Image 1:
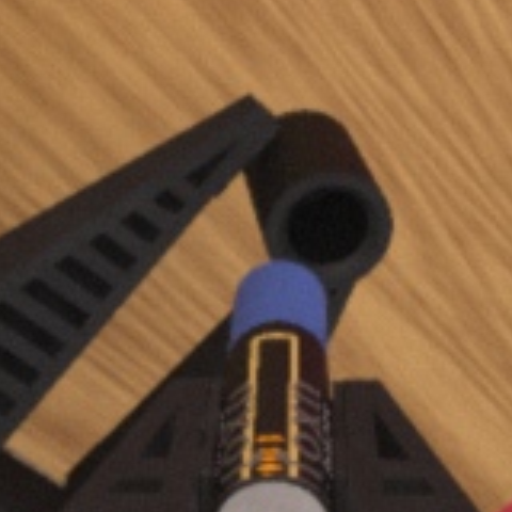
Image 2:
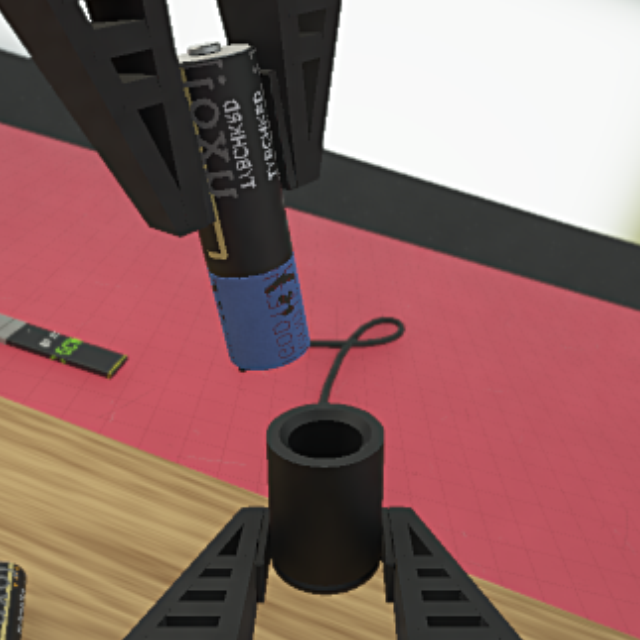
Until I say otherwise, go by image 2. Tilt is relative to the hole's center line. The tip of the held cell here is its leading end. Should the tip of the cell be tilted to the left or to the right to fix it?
The tip should be tilted to the left.
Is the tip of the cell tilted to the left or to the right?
The tip is tilted to the right.
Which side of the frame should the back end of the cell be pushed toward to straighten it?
Right
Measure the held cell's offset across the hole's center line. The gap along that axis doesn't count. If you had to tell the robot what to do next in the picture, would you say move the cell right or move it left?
I'd say move it right.
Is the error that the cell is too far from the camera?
No
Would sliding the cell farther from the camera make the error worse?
No
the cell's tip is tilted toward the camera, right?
no
